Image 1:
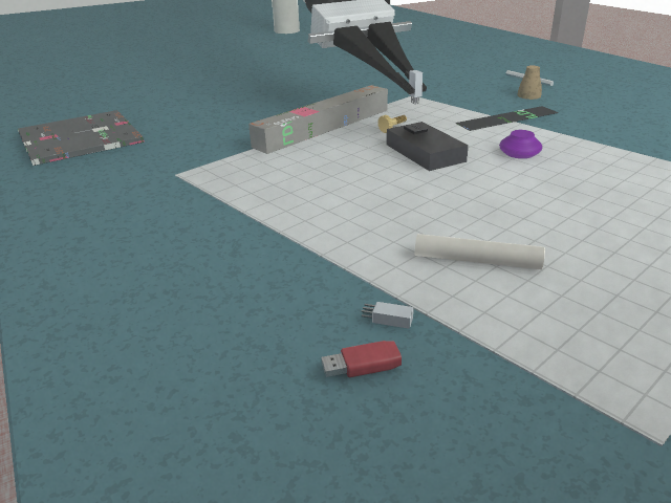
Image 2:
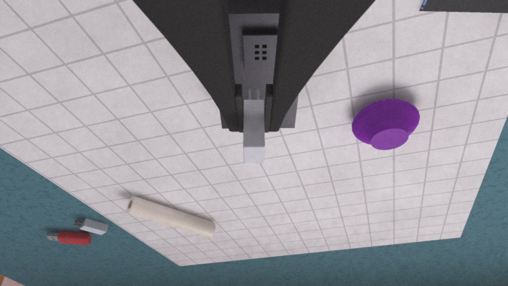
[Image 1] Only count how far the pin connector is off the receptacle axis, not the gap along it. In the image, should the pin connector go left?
No
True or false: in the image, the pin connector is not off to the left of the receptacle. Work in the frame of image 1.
False
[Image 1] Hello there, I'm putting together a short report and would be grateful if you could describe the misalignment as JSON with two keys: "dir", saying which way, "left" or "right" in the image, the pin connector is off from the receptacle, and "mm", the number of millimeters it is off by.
{"dir": "left", "mm": 1.7}
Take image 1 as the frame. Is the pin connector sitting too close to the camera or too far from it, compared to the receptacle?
Too close
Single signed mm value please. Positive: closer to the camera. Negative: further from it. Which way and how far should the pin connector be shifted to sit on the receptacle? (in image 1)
-3.1
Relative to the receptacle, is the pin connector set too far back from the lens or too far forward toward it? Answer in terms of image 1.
Too far forward toward the lens, 3.1 mm.
